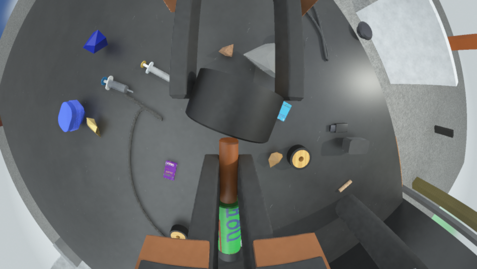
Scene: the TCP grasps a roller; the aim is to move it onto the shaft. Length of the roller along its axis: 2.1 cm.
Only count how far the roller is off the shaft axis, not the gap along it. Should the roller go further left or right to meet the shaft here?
right

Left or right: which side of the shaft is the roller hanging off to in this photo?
left

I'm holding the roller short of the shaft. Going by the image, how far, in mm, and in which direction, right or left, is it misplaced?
1.0 mm, left

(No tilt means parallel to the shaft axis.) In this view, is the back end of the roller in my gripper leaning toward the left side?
No

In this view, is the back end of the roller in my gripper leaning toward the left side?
No

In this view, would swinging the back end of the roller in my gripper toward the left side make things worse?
No
